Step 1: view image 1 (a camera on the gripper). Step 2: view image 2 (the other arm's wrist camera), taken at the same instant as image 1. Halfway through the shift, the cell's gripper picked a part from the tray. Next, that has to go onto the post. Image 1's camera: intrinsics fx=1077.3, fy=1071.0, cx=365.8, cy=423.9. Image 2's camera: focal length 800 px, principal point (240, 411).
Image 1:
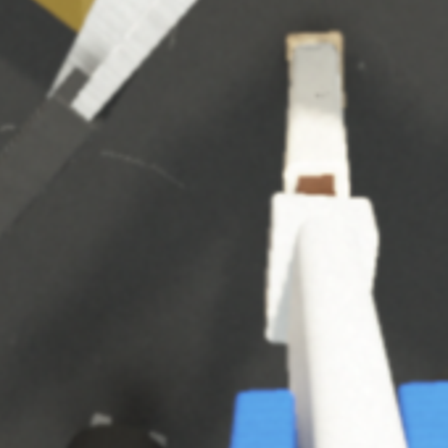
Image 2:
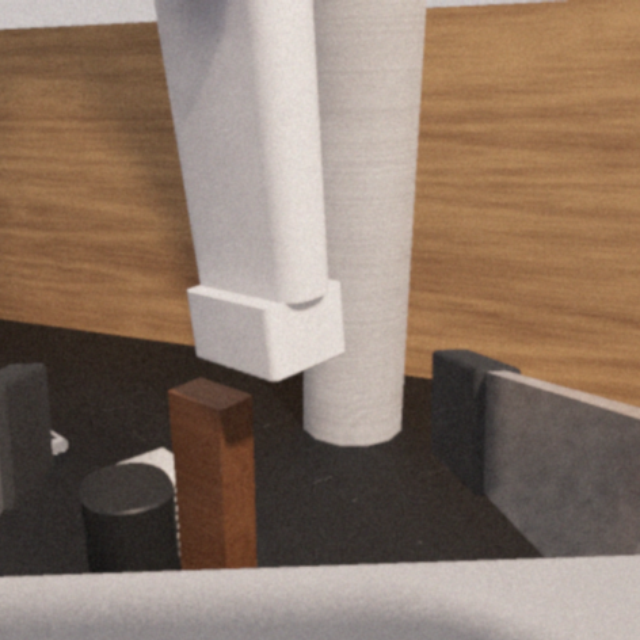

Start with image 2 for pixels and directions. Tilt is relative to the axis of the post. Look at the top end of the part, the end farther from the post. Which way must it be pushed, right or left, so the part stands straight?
Right

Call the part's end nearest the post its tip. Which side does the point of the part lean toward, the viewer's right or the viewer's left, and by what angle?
The viewer's right, 5°

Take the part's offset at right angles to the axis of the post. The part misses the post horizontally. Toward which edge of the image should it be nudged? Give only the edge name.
left

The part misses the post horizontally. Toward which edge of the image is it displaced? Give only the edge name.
right

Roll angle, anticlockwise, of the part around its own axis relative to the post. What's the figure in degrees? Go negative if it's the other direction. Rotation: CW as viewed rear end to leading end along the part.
-8

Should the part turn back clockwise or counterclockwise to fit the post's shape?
counterclockwise

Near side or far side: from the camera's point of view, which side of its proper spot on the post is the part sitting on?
Near side

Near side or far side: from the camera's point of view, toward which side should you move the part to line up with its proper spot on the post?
Far side
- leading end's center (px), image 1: (316, 253)
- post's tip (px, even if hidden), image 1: (318, 305)
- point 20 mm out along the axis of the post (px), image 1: (319, 356)
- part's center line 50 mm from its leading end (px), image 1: (338, 428)
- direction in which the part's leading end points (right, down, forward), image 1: [-0.10, -0.60, 0.79]
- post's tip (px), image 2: (209, 393)
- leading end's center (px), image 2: (269, 354)
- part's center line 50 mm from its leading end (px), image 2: (232, 33)
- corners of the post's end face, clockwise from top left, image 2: (166, 391), (200, 377), (253, 395), (219, 410)
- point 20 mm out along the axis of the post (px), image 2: (204, 291)
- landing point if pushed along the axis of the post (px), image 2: (270, 416)
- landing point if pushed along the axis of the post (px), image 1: (316, 227)
